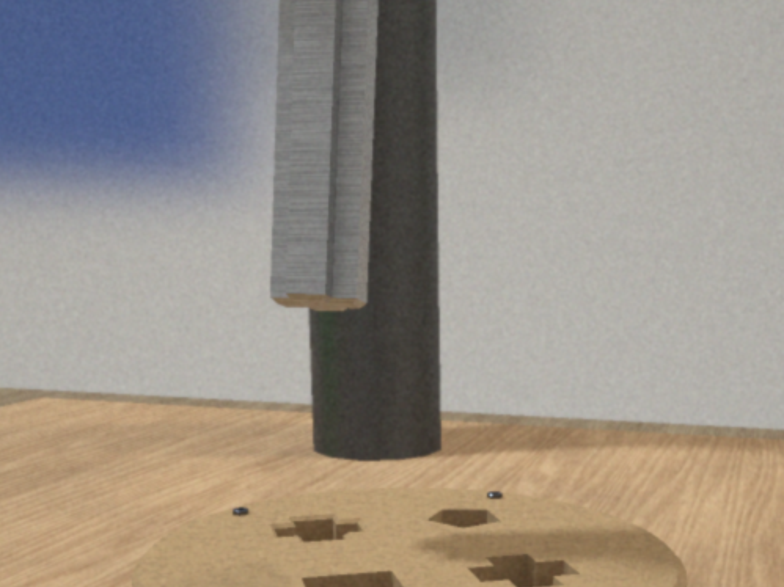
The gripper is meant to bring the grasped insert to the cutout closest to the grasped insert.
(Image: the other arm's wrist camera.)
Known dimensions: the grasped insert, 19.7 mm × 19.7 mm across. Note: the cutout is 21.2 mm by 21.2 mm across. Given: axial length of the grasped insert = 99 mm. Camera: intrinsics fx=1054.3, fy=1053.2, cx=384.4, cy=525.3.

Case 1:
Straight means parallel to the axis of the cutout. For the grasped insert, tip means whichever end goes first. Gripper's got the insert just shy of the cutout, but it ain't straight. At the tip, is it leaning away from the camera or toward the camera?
Toward

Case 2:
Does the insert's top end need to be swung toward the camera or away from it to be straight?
The top end needs to be swung toward the camera.

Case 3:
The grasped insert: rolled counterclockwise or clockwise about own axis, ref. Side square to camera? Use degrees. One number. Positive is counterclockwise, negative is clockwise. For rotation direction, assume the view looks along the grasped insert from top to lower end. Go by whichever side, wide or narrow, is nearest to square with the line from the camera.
-16.8

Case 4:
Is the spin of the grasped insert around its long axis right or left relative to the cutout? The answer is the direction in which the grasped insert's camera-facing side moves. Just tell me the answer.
Left

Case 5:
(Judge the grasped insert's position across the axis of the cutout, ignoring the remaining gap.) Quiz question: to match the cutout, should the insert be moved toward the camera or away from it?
Away from it

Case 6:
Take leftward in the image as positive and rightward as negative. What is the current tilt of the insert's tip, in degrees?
3.5°

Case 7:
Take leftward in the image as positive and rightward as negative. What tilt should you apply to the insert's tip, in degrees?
-3.5°

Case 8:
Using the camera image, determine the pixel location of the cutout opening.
x=319, y=527

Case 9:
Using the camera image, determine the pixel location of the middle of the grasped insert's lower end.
x=318, y=305

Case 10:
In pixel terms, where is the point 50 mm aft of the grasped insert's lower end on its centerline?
x=326, y=74

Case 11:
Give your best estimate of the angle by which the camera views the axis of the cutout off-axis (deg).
74.0°

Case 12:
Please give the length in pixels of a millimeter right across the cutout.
4.1

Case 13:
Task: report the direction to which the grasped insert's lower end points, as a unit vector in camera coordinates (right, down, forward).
[-0.04, 1.00, 0.08]

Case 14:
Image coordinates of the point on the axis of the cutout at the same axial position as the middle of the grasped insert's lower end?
x=313, y=302

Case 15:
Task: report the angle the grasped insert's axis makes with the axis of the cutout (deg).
11.9°
